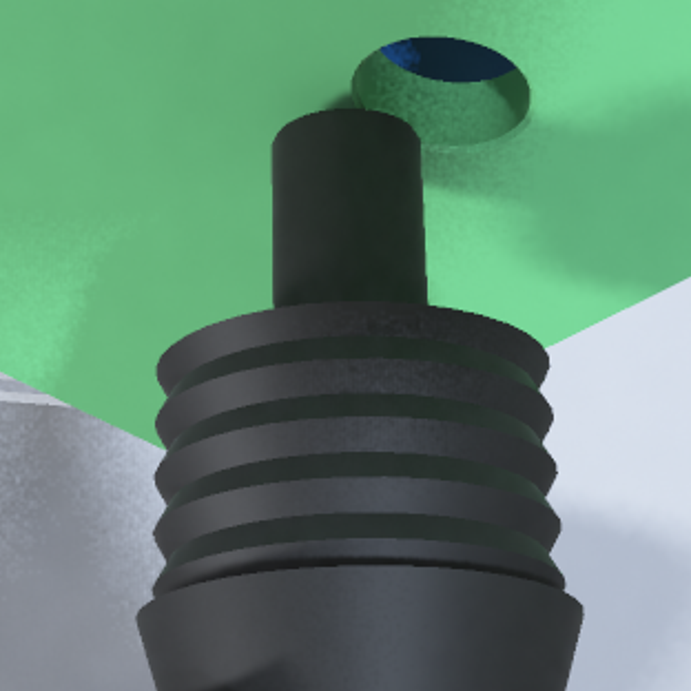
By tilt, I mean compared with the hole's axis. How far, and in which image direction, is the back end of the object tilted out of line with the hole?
10° to the right
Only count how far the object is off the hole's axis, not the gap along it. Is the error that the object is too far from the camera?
Yes
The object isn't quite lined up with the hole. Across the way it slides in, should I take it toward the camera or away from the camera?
toward
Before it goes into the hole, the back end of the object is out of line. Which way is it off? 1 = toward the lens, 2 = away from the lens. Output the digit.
2
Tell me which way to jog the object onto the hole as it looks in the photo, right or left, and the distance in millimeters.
Right, 4.1 millimeters
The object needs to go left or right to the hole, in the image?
Right
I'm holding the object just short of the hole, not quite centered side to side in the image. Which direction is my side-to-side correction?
Rightward.
